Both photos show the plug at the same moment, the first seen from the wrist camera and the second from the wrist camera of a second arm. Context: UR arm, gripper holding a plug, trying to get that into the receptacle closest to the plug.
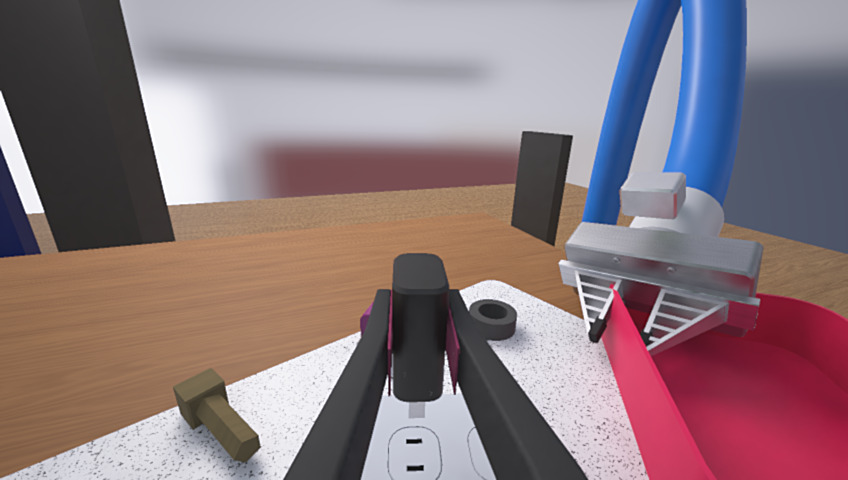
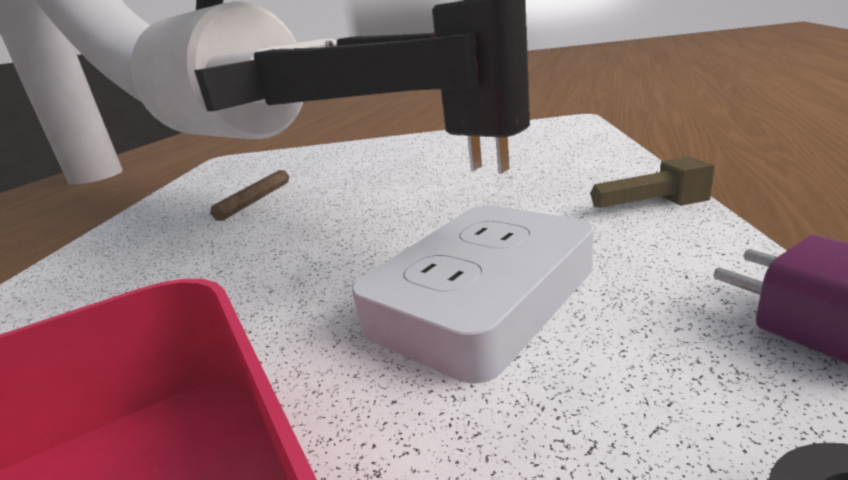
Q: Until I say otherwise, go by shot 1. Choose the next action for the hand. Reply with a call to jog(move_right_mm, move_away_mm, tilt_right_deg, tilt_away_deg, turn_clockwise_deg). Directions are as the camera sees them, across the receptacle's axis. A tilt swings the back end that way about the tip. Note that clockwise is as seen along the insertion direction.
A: jog(0.0, -0.4, 0, 0, 0)
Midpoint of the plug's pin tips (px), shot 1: (415,404)
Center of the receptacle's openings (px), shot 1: (414,454)
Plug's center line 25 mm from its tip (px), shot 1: (417,354)
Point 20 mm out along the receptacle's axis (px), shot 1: (415,419)
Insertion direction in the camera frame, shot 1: [-0.03, 0.94, 0.35]
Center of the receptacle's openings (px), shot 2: (493,233)
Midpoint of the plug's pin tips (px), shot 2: (489,170)
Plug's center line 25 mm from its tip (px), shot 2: (485,106)
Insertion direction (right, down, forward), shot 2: [0.13, 0.90, 0.42]
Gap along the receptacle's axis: 27.6 mm
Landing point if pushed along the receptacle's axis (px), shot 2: (494,233)
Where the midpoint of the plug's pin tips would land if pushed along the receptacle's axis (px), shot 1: (414,453)
